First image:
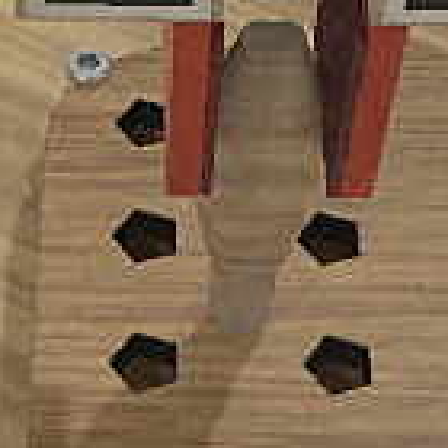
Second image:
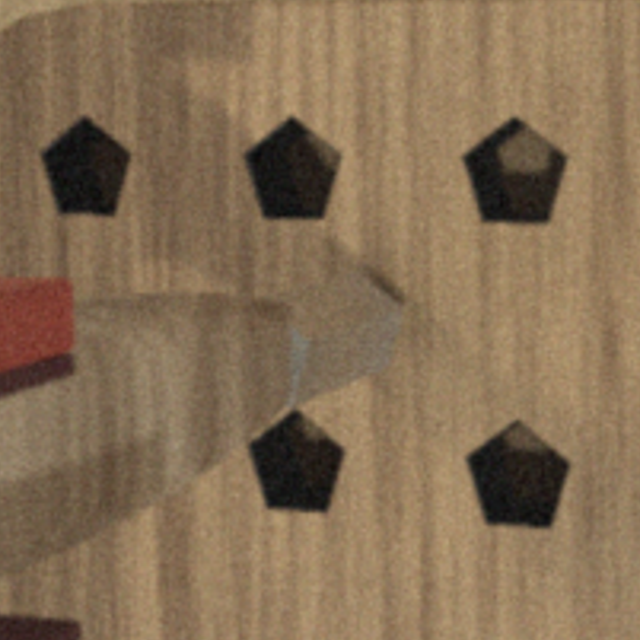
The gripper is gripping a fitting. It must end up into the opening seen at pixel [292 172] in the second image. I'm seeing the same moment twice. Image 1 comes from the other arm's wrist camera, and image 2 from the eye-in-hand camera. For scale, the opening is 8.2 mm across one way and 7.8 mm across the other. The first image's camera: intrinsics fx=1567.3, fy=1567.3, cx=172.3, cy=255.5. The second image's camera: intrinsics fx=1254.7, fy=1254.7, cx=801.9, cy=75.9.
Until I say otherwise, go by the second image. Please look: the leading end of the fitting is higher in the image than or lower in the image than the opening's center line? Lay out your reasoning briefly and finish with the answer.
Tip at (361, 323), opening at (292, 172)
Gap along the axis ≈ 1.5 mm
Pushed straight in, it lands at (371, 319)
Its miss has a component of 161.8 px toward the bottom of the picture
Scale that way ≈ 12.71 px/mm
Offset = 161.8 / 12.71 = 12.7 mm
=> Lower
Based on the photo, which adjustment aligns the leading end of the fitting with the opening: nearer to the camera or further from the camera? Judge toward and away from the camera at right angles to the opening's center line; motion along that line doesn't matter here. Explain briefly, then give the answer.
The second image: tip at (361, 323), opening at (292, 172)
The first image: tip at (240, 309), opening at (146, 362)
Let g be the gap along the axis, d the offset away from the second image's camera, and s the offset downward in the second image
s ≈ 12.7 mm
In the second image it looks -3.3 mm out along the axis: 0.55 g + 0.83 d - 0.09 s = -3.3
In the first image it looks 6.7 mm out along the axis: 0.53 g - 0.82 d + 0.23 s = 6.7
Solving: g = 1.5 mm, d = -3.6 mm
=> Further
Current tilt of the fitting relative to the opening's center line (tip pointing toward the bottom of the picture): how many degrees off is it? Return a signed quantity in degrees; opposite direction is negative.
+1
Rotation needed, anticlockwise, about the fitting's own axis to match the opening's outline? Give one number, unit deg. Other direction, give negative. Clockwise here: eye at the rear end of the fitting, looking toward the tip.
0
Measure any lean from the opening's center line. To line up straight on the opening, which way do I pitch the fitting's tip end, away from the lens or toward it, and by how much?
Away from the lens, 3°
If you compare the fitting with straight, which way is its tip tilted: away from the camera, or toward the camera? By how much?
Toward the camera, 3 degrees
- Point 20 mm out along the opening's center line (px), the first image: (149, 264)
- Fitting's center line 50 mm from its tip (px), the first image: (272, 37)
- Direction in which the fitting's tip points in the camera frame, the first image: [-0.02, 0.54, 0.84]
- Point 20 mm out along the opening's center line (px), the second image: (105, 200)
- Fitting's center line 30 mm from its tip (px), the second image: (35, 433)
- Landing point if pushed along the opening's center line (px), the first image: (239, 316)
